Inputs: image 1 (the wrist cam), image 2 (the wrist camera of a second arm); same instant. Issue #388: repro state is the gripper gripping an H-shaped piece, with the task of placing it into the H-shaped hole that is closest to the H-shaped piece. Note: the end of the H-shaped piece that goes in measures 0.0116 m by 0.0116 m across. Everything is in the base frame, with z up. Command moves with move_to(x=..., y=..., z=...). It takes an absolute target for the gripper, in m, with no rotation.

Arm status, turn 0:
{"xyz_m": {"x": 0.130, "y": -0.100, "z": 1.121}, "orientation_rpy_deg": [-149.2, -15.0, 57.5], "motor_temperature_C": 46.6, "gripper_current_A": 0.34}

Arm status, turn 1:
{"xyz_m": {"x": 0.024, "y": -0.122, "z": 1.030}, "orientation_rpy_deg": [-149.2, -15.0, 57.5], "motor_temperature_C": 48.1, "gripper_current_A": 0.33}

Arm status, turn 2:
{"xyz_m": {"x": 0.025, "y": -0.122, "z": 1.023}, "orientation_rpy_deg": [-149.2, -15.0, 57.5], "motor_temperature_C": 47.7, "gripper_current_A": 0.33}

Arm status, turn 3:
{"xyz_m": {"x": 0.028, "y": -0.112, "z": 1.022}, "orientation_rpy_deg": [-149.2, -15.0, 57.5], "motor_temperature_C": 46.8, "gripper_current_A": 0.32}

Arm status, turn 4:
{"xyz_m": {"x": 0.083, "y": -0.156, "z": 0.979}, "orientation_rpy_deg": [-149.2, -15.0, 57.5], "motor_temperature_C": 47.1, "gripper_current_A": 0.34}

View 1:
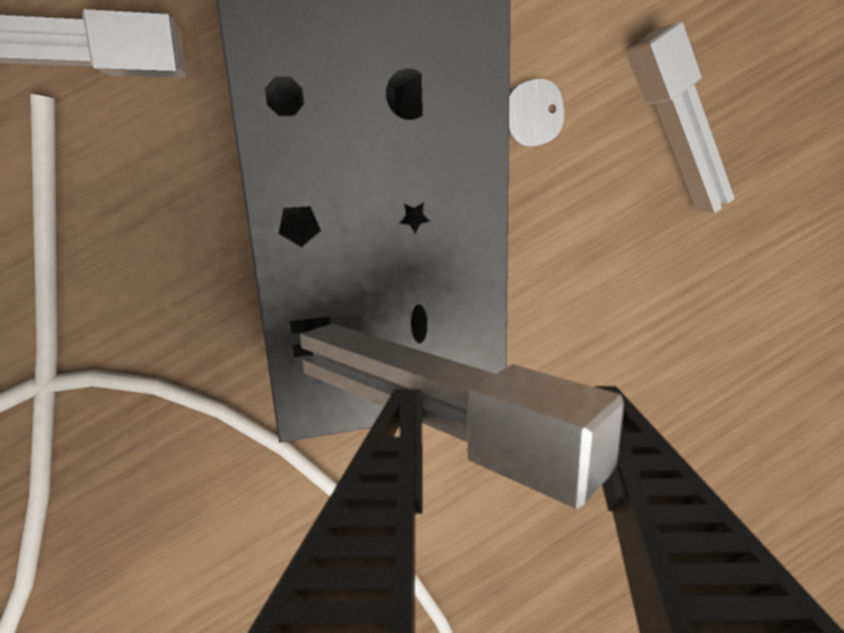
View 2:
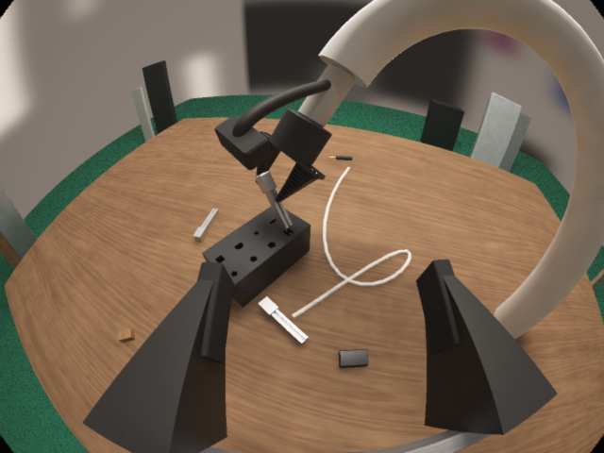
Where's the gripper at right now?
{"x": 0.083, "y": -0.156, "z": 0.979}

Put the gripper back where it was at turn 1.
move_to(x=0.024, y=-0.122, z=1.030)

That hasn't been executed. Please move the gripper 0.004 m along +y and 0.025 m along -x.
move_to(x=0.058, y=-0.152, z=0.979)
